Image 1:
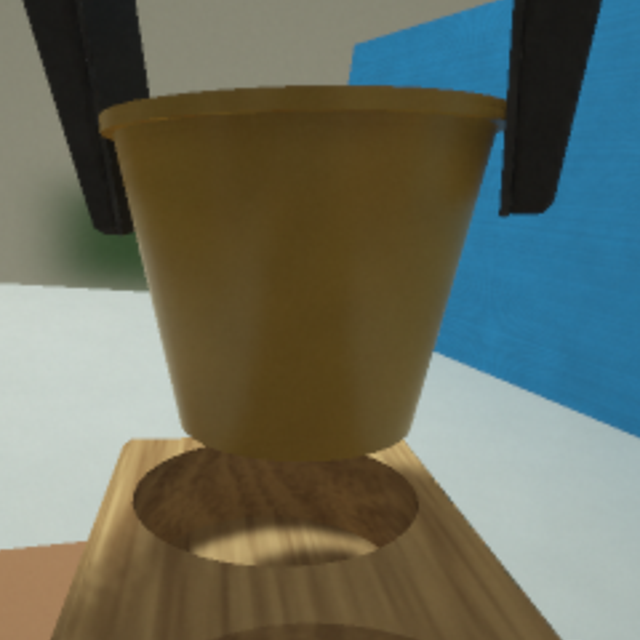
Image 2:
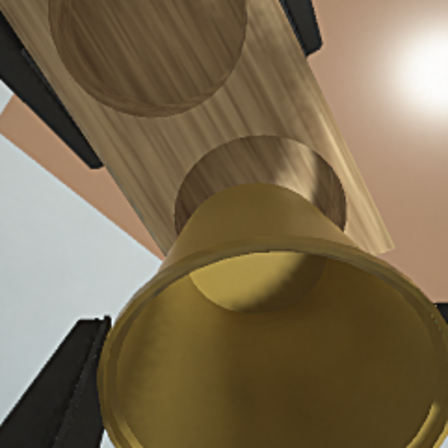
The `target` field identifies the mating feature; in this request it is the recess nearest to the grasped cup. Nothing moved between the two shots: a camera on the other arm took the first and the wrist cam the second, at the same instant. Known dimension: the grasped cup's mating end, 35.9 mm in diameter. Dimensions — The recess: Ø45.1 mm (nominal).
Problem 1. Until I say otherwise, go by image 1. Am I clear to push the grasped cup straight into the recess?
Yes. It's lined up and straight, so guide it straight in.
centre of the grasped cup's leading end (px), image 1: [294, 417]
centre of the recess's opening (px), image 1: [273, 489]
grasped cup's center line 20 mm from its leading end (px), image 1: [296, 288]
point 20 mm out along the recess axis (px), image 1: [275, 369]
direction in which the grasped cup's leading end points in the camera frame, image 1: [0.01, 0.94, 0.34]
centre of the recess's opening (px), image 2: [260, 218]
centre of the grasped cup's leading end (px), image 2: [255, 252]
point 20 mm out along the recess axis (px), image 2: [267, 259]
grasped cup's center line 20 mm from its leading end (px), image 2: [262, 305]
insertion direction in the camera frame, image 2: [0.03, -0.33, 0.94]
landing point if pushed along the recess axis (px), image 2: [252, 229]
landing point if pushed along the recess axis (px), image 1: [292, 484]
